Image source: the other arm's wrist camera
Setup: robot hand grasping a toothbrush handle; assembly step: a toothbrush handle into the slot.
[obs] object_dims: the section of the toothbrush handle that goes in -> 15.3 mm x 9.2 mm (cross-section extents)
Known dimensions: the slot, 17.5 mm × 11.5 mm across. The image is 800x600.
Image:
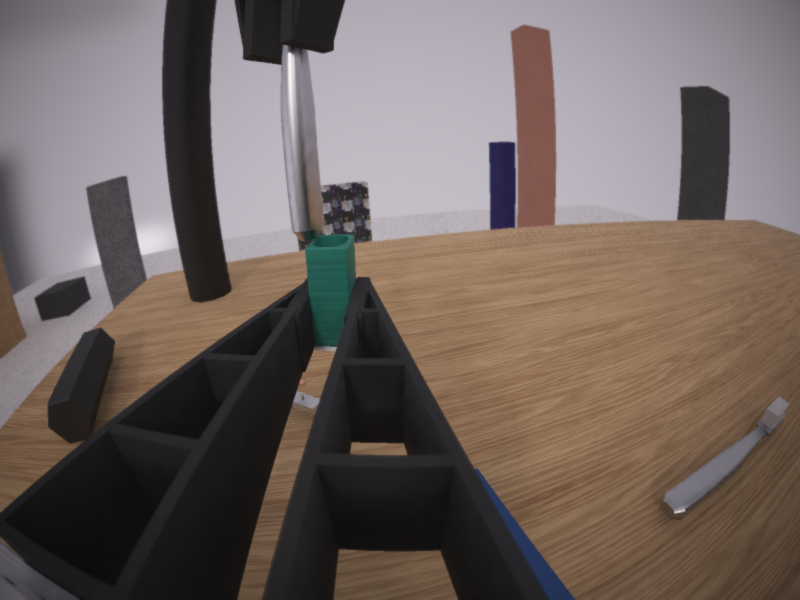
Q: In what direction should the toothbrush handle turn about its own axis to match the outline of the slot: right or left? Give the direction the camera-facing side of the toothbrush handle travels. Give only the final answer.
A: Right
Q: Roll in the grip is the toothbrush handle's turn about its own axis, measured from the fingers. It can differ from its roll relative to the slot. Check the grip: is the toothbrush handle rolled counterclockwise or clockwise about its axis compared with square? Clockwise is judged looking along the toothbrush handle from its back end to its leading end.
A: Counterclockwise
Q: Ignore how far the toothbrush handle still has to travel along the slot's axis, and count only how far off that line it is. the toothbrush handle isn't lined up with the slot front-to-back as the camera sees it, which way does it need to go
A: forward, toward the camera
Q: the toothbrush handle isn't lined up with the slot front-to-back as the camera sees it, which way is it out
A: back, away from the camera
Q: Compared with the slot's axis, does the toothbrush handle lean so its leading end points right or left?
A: Right
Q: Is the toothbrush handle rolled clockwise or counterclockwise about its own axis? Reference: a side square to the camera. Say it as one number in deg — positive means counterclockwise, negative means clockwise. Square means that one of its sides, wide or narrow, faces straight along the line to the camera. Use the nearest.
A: -26
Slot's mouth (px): (331, 240)
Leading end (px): (309, 237)
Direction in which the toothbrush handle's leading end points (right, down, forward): [0.05, 0.92, 0.39]
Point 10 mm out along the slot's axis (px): (329, 212)
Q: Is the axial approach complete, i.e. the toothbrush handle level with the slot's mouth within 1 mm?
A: Yes
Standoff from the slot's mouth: 0.3 mm
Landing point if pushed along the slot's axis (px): (309, 238)
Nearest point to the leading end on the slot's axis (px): (330, 239)
